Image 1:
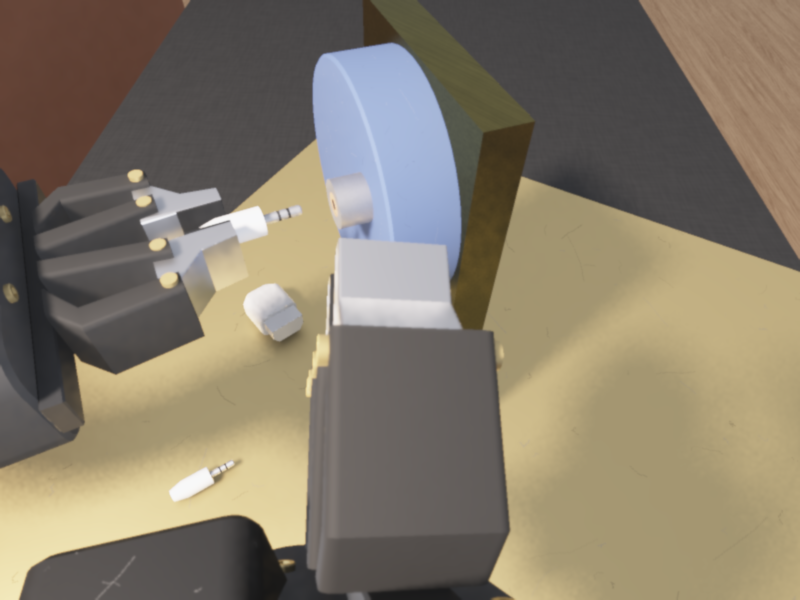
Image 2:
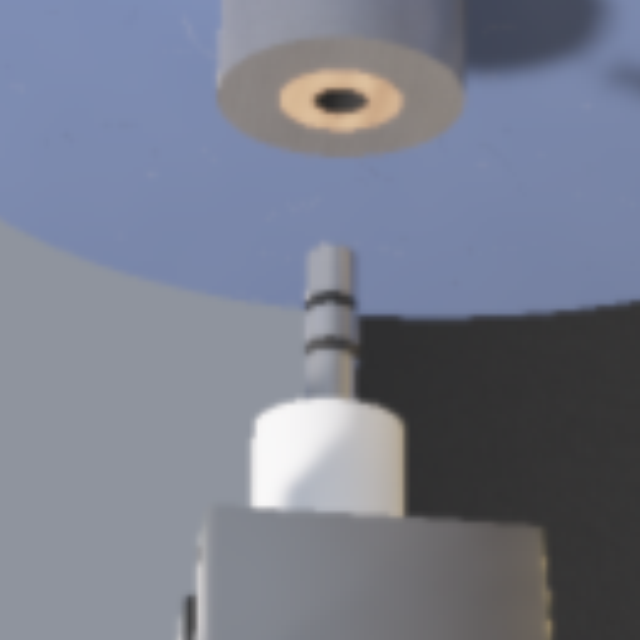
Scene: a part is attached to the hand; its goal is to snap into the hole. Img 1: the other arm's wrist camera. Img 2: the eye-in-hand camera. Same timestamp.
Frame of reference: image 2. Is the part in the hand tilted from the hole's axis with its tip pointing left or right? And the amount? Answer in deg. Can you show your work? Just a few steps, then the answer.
Tip at (332, 251)
10 mm back along its center line: (330, 377)
If it were straight, that would be at (329, 382)
The difference has a component of 0.5 px right
At about 14.55 px/mm, that's 0.5 / 14.55 = 0.0 mm
Its back end leans asin(0.0 / 10) = 0° that way
So: 0°
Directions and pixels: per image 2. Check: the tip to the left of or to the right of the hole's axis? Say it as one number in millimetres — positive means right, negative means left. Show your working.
Tip at (332, 251), hole at (340, 100)
Gap along the axis ≈ 11.6 mm
Pushed straight in, it lands at (335, 109)
Its miss has a component of 5.2 px left
Scale that way ≈ 13.72 px/mm
Offset = 5.2 / 13.72 = 0.4 mm
So: -0.4
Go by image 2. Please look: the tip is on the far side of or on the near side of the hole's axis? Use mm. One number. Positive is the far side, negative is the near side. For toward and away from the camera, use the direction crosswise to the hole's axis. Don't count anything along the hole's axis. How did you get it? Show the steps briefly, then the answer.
Image 2: tip at (332, 251), hole at (340, 100)
Image 1: tip at (300, 209), hole at (333, 204)
Let g be the gap along the axis, d the offset away from image 2's camera, and s the offset to the right in image 2
s ≈ -0.4 mm
In image 2 it looks 10.8 mm out along the axis: 0.87 g + 0.49 d = 10.8
In image 1 it looks -1.0 mm across the axis (down is positive): -0.54 d + 0.84 s = -1.0
Solving: g = 11.7 mm, d = 1.2 mm
So: 1.2
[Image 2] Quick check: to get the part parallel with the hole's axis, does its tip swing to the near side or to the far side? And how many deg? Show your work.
If it were straight, the part would be seen about 66° from end-on
It's seen about 60° from end-on
Its back end leans 66 - 60 = 6° to the near side, so its tip points to the far side
So: near side, 6°
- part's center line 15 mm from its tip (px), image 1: (259, 221)
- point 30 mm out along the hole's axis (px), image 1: (249, 224)
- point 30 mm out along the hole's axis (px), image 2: (333, 493)
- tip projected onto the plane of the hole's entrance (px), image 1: (332, 201)
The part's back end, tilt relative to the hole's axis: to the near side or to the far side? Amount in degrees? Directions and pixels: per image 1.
near side, 5°
